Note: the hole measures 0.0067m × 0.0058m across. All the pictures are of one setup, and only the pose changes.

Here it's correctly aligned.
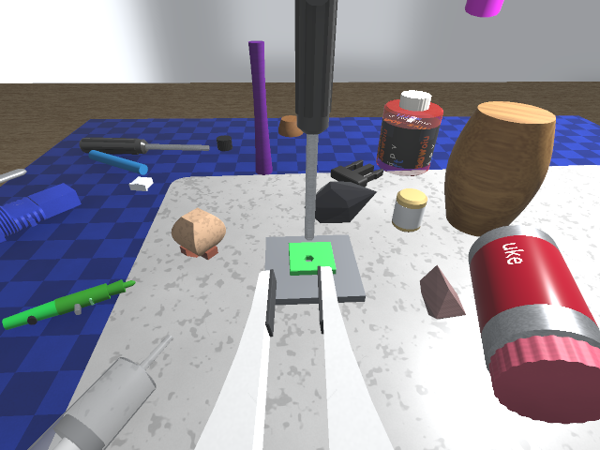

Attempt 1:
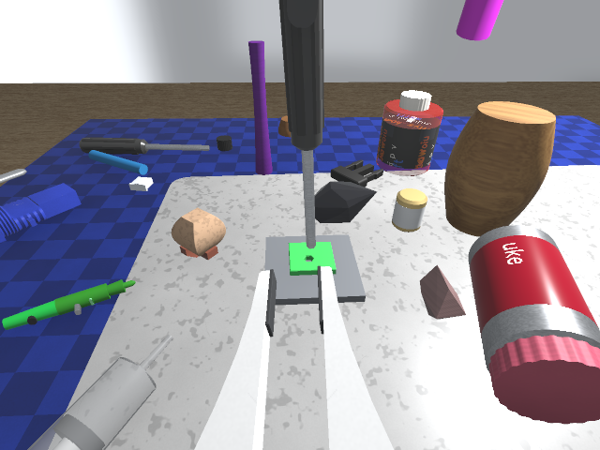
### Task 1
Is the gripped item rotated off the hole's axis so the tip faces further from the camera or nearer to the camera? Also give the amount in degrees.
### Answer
2.9° further
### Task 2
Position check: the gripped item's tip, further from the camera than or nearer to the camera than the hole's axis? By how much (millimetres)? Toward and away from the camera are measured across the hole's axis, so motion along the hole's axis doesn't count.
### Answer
0 mm
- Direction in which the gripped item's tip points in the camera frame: [0.05, 0.78, 0.63]

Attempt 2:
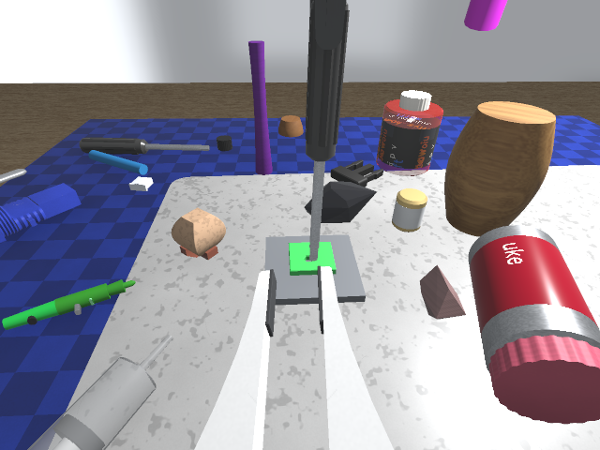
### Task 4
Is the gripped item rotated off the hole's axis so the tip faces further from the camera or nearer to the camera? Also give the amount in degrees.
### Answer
3.0° nearer
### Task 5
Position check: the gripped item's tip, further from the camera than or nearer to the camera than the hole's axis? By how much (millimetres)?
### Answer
2 mm nearer
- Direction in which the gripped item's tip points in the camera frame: [-0.03, 0.84, 0.55]

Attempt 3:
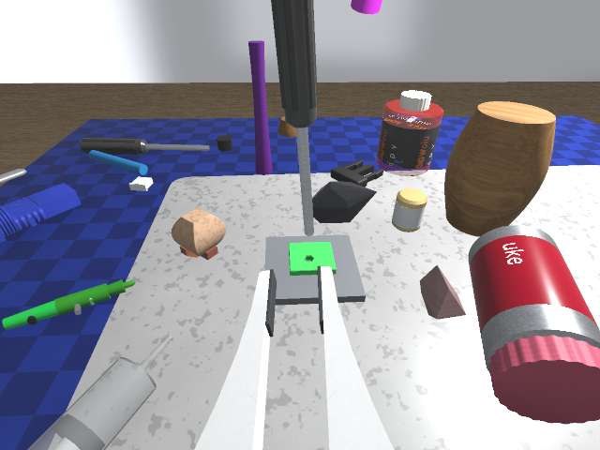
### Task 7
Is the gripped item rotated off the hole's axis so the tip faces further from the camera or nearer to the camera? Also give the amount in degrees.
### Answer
0.4° further
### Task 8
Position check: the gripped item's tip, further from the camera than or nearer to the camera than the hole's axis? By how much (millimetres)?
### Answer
0 mm
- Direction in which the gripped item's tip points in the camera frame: [0.07, 0.80, 0.59]

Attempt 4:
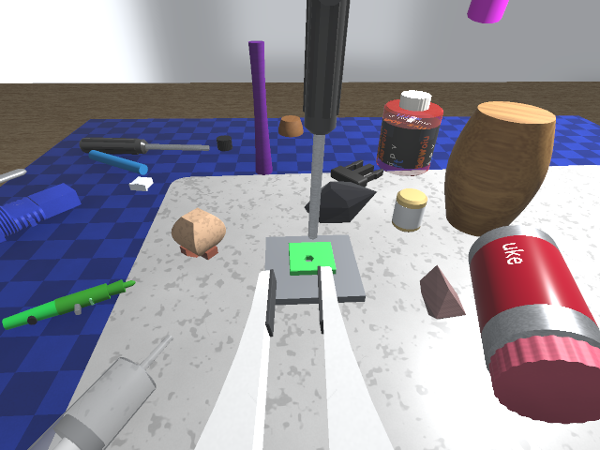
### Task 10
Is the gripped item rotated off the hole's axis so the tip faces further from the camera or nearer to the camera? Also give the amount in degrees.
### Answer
1.4° further
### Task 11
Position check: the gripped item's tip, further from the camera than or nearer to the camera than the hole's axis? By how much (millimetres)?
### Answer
1 mm further
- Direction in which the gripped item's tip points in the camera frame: [-0.03, 0.79, 0.61]

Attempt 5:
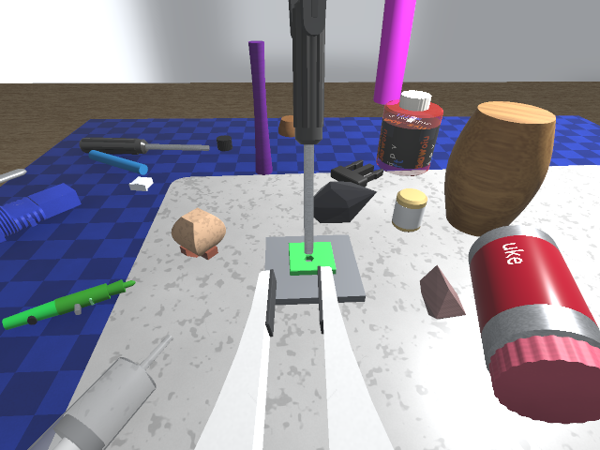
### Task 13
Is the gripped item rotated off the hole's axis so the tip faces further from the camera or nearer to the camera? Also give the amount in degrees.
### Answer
17.1° nearer
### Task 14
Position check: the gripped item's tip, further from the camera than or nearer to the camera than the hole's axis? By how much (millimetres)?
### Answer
0 mm
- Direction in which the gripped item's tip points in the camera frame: [0.01, 0.95, 0.33]

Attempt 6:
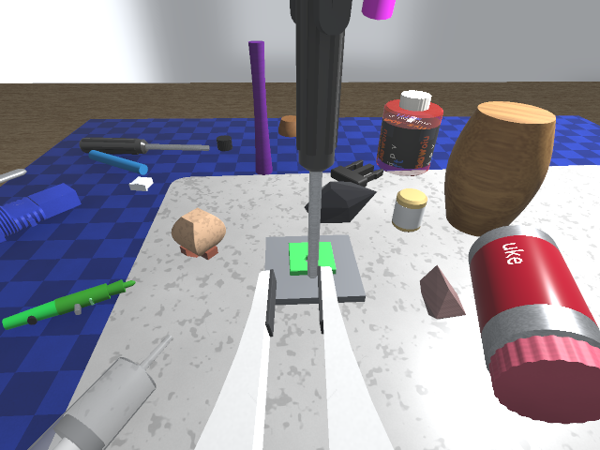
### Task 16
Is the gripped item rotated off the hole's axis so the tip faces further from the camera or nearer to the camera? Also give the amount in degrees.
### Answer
0.9° further
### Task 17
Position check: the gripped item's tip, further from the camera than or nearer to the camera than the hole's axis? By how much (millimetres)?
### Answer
28 mm nearer
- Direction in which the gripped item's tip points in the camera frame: [0.00, 0.80, 0.60]

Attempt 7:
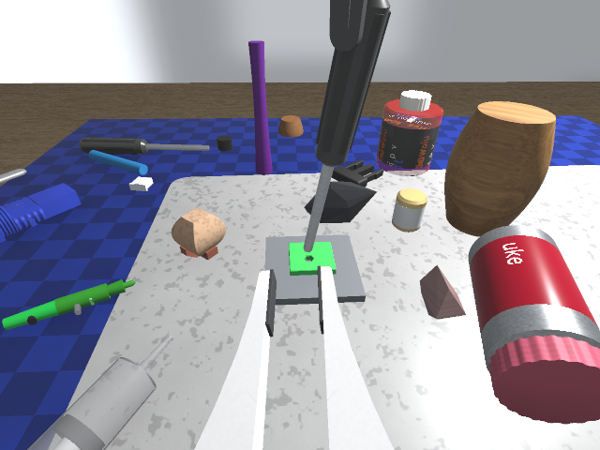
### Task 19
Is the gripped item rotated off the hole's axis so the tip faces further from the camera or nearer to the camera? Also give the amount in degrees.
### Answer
8.5° further
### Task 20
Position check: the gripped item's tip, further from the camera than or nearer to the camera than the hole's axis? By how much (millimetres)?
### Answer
1 mm further
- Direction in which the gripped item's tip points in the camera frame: [-0.15, 0.70, 0.70]
